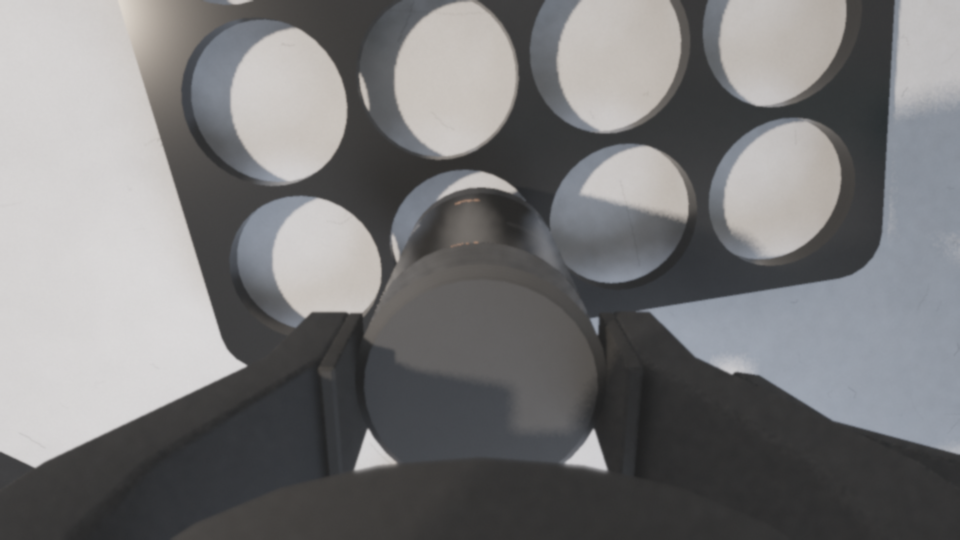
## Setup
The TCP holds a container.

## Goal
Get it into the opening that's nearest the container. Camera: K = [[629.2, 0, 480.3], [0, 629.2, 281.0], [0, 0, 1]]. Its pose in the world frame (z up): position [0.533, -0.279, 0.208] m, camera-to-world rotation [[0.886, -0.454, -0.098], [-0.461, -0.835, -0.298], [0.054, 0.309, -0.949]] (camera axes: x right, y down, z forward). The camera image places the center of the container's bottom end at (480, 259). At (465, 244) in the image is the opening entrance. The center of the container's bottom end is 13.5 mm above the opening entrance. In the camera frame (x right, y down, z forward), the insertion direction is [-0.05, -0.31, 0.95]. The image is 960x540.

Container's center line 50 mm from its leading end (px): (480, 321)
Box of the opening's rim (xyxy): [390, 170, 538, 314]
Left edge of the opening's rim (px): (391, 256)
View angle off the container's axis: 16°
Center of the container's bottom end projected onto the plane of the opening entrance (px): (478, 248)
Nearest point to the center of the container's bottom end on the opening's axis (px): (466, 256)
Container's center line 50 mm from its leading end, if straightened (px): (493, 322)
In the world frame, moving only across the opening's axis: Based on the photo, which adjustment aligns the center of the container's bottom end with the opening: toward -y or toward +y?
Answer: +y
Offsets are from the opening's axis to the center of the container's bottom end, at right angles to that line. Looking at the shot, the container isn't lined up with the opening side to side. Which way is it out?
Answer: Right
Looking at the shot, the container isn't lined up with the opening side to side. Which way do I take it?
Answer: Left
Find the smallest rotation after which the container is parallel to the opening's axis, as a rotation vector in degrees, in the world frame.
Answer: [2, 3, 0]
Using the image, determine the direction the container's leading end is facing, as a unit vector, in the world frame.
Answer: [0.05, -0.03, -1.00]
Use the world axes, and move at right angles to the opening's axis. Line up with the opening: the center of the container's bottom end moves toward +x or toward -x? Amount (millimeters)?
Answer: -x, 3.3 mm
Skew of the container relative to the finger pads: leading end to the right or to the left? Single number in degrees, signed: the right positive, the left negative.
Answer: 0
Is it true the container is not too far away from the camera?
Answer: No
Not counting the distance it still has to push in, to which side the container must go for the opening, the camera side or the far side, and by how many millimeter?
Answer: To the camera side, 1.7 mm.
